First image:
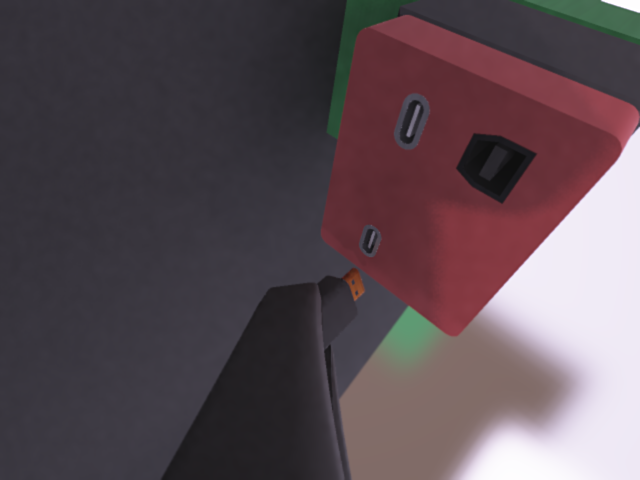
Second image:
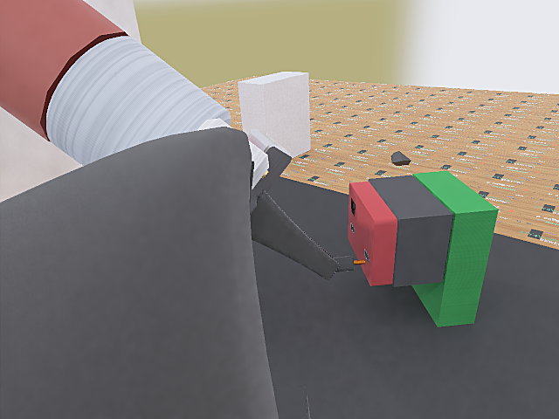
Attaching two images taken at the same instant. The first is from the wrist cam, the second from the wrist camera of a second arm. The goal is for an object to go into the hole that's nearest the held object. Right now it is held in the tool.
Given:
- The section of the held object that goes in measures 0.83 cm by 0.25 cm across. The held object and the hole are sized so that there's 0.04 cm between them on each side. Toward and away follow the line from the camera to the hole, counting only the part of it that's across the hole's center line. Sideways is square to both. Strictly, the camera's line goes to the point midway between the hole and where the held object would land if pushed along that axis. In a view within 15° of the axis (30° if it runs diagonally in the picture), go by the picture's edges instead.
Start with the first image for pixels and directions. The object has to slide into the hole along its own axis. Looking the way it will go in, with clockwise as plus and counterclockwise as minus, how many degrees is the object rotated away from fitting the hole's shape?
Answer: -32.9°
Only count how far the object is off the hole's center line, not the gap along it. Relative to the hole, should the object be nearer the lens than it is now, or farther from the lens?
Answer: Nearer
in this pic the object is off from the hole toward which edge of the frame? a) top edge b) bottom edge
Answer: b
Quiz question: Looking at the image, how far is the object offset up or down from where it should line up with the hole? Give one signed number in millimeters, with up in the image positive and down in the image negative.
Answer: -6 mm
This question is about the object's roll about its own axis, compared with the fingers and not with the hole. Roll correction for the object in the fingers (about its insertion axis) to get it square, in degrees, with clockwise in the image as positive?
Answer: 10.8°
